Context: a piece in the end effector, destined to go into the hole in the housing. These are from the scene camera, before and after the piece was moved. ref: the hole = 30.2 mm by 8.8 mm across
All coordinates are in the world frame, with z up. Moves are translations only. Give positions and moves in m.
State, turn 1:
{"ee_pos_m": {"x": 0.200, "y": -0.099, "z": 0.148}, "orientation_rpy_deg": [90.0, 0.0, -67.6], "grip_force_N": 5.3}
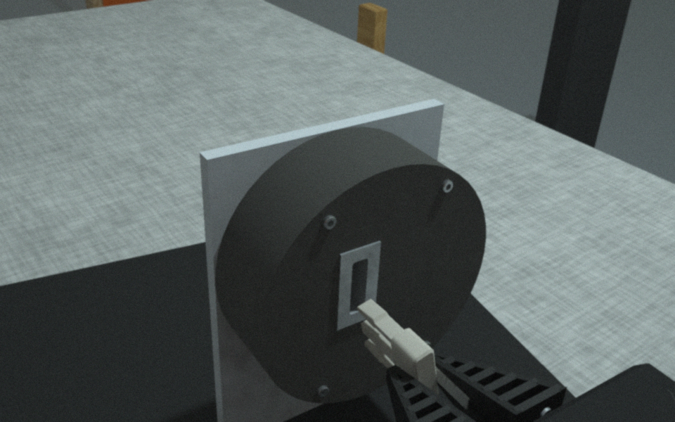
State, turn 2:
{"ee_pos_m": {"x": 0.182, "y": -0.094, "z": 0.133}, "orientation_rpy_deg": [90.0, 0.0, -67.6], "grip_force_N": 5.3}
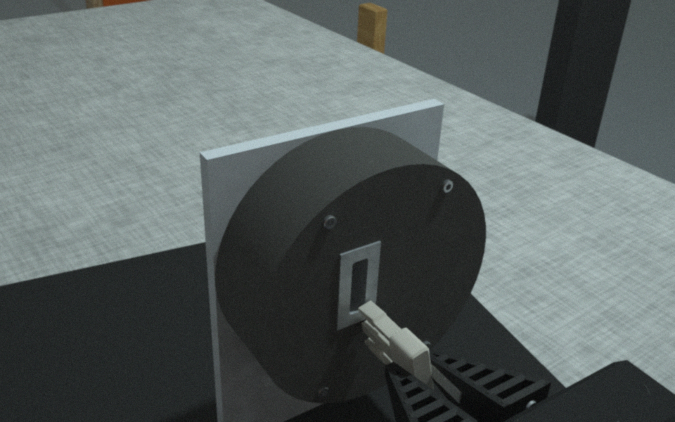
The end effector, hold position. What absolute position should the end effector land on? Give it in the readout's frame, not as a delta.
{"x": 0.182, "y": -0.094, "z": 0.133}
